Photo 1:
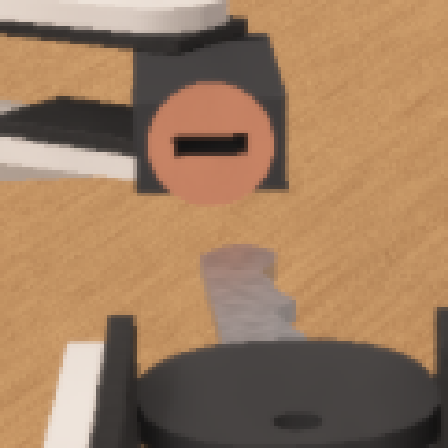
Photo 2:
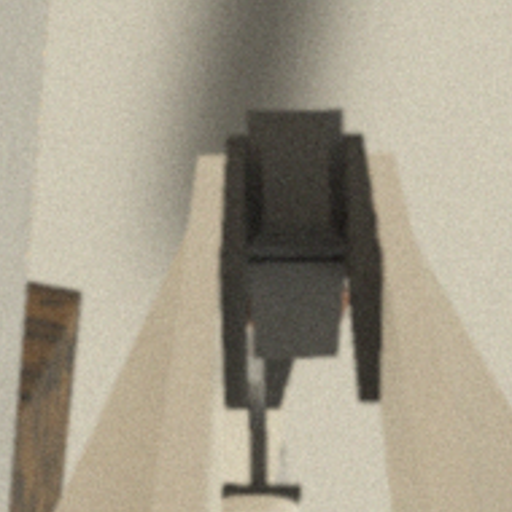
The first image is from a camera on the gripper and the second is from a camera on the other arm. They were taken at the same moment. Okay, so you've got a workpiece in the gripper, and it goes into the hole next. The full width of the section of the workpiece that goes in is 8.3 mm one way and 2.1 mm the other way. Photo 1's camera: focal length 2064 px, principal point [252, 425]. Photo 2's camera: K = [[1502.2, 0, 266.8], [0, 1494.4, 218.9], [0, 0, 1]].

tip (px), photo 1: [237, 254]
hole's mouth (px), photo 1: [210, 145]
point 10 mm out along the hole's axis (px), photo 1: [213, 166]
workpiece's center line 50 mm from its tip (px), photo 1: [296, 433]
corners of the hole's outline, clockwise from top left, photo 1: [172, 136], [248, 133], [248, 154], [173, 156]
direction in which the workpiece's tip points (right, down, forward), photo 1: [-0.10, -0.36, 0.93]
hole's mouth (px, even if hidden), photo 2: [294, 299]
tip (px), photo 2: [255, 349]
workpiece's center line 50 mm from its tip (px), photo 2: [258, 430]
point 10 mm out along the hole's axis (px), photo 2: [294, 325]
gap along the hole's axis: 24.3 mm
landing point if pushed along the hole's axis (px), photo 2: [251, 287]
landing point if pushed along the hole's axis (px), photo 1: [228, 194]
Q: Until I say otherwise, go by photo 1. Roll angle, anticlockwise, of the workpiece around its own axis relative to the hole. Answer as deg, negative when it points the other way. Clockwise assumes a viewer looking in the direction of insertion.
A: 0
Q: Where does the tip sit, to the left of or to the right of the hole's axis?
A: right
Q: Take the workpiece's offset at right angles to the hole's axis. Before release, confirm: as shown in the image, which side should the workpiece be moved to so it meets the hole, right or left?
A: Left
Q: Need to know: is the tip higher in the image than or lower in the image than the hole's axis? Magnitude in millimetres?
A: lower, 5.7 mm
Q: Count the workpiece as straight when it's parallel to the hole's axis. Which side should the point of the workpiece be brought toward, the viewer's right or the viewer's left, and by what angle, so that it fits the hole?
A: The viewer's right, 3°
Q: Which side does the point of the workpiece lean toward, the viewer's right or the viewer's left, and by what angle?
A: The viewer's left, 3°
